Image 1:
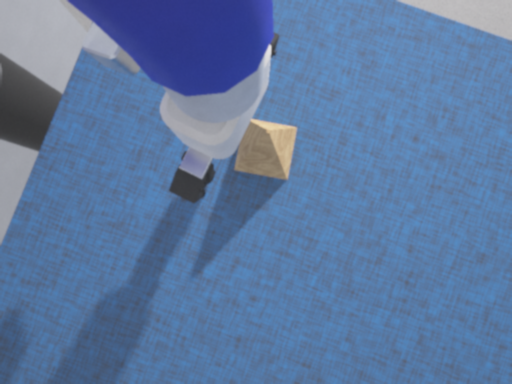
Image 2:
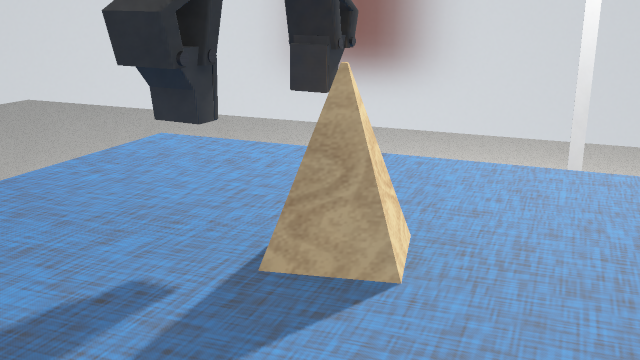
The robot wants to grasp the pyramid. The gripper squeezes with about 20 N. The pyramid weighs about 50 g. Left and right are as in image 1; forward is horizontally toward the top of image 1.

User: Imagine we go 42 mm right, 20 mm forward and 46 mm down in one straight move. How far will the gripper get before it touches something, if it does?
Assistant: About 42 mm
